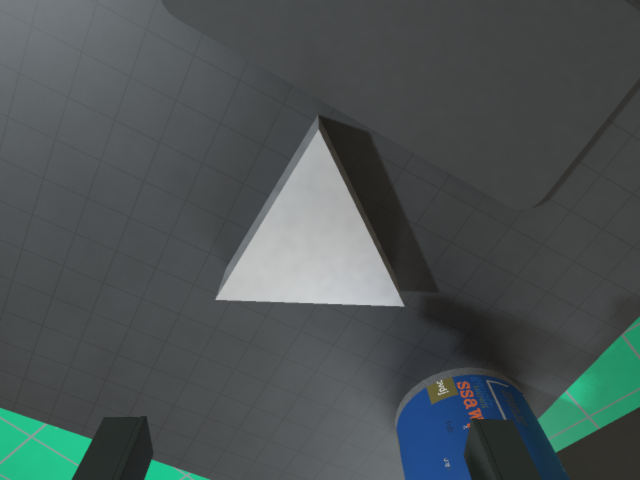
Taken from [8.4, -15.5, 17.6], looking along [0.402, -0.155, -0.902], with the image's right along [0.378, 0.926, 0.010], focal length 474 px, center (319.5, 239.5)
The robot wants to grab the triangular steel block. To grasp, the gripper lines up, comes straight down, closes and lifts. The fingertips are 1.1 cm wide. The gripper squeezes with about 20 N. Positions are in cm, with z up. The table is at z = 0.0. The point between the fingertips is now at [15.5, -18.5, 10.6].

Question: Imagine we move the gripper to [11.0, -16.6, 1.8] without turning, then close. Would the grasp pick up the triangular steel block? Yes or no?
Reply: No

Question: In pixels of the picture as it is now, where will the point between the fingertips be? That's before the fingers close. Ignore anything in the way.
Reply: [313, 109]

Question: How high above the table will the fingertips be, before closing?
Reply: 1.8 cm
